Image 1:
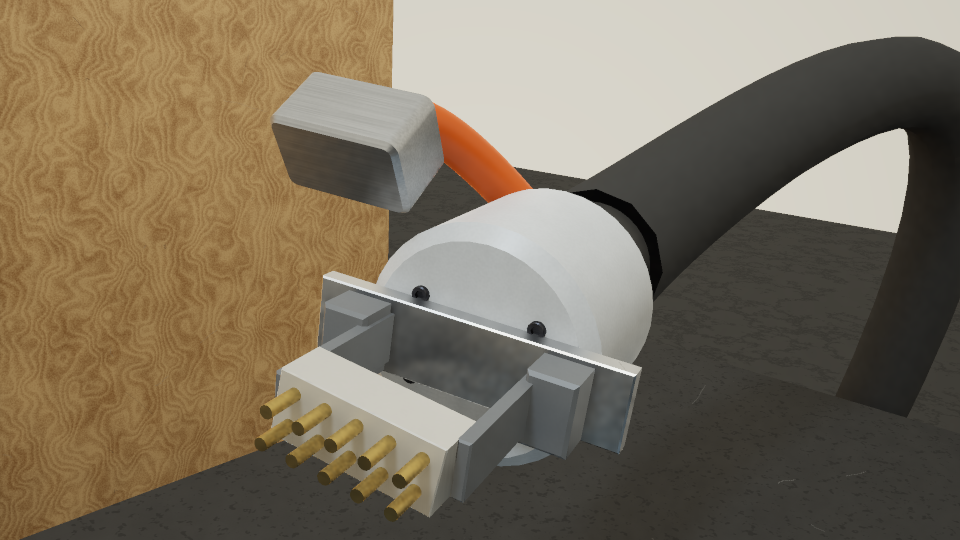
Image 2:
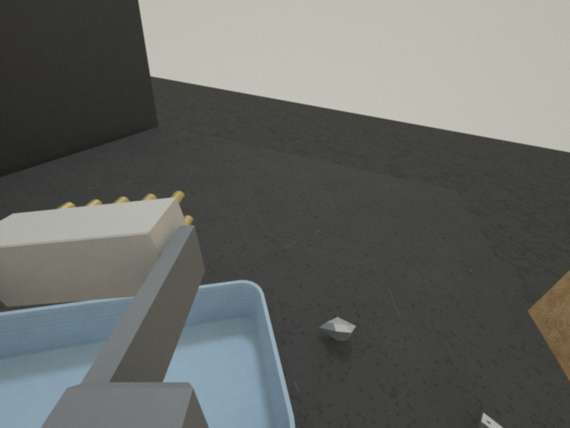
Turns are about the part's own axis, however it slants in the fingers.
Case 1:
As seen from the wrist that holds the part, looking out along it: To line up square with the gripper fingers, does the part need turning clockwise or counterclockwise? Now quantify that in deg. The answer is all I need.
clockwise, 6°
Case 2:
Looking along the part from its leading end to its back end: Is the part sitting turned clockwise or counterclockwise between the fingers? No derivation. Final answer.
clockwise
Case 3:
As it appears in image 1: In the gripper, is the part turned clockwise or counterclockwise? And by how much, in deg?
clockwise, 6°
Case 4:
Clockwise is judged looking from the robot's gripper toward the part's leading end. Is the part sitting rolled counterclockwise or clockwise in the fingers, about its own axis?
counterclockwise
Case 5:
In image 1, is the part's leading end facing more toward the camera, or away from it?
toward
